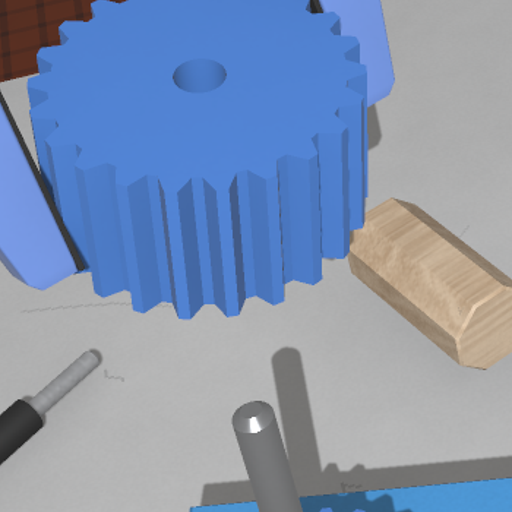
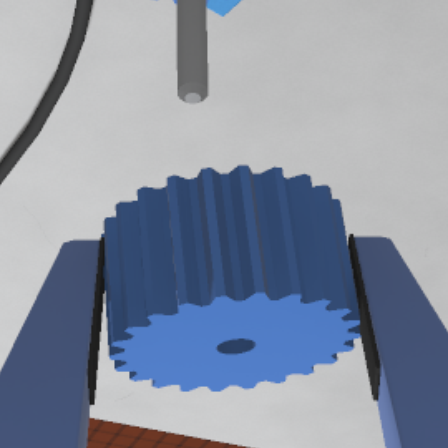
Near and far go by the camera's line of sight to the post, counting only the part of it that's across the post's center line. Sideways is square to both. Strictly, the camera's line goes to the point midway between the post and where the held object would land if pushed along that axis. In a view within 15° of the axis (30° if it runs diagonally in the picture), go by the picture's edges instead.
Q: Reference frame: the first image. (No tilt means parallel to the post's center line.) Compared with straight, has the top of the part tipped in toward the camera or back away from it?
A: It has tipped 7 degrees in toward the camera.
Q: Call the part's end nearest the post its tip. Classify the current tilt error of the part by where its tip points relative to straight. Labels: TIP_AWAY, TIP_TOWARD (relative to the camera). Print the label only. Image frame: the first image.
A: TIP_AWAY
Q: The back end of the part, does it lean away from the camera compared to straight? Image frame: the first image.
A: No
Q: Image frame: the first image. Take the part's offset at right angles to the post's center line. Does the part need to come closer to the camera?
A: Yes.
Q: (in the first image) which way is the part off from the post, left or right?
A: right
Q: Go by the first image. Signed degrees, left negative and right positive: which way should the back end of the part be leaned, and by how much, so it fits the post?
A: -7°
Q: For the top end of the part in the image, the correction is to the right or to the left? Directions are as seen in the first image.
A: left
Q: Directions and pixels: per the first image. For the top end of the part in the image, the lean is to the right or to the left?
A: right
